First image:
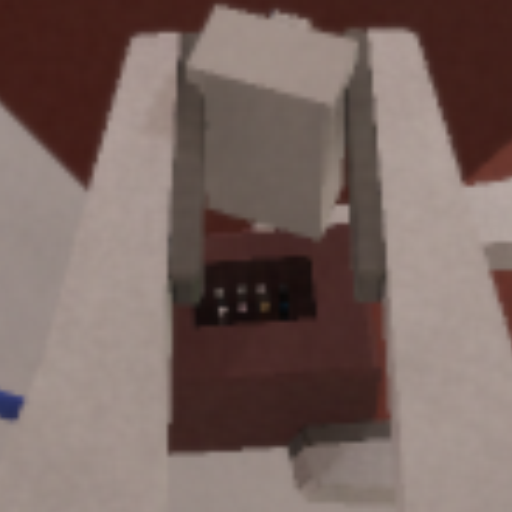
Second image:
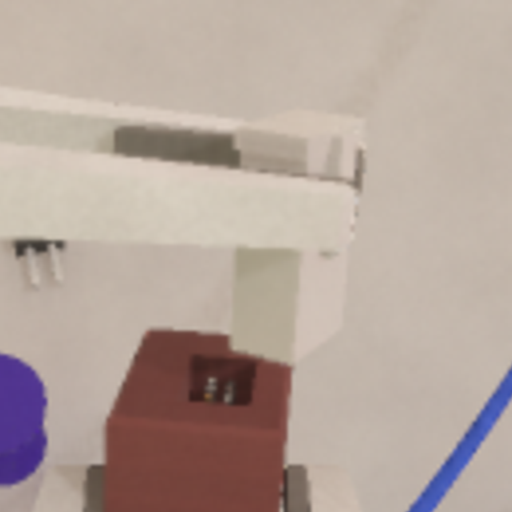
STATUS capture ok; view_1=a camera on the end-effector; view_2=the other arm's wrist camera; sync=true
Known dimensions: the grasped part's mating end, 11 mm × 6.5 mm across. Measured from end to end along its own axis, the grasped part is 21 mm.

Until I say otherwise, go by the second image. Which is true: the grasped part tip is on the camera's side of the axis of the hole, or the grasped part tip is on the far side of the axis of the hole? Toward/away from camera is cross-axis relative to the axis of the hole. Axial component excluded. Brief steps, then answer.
The second image: tip at [287, 341], hole at [219, 379]
The first image: tip at [274, 198], hole at [252, 290]
Let g be the gap along the axis, d the offset away from the second image's camera, and s the offset to the right in the second image
s ≈ 6.4 mm
In the second image it looks 4.0 mm out along the axis: 0.91 g + 0.41 d - 0.01 s = 4.0
In the first image it looks 2.5 mm across the axis (right is positive): -1.0 d - 0.08 s = 2.5
Solving: g = 5.8 mm, d = -3.0 mm
So: camera's side
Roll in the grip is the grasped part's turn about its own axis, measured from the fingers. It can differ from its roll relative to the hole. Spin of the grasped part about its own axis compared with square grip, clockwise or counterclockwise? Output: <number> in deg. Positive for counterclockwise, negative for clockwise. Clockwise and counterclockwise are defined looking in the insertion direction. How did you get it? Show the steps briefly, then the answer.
Across its tip, its midline runs from [257, 333] to [317, 349]
Square in the fingers, that would run from [253, 337] to [320, 345]
So it's rolled about 20° clockwise
So: -20
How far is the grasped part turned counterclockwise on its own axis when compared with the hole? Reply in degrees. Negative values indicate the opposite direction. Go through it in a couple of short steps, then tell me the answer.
Across its tip, its midline runs from [257, 333] to [317, 349]
Matched to the hole, that would run from [253, 338] to [320, 344]
So it's rolled about 24° clockwise
So: -24
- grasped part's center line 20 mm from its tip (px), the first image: [273, 63]
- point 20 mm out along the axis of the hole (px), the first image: [247, 170]
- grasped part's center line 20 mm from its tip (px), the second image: [301, 135]
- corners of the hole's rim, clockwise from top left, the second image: [191, 354], [257, 360], [250, 406], [177, 400]
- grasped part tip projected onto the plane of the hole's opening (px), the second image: [282, 395]
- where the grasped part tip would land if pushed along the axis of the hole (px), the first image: [275, 231]
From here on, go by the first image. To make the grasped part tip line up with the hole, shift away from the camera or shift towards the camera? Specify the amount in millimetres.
towards, 6.6 mm
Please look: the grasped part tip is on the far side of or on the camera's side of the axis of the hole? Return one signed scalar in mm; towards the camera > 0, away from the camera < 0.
-6.6
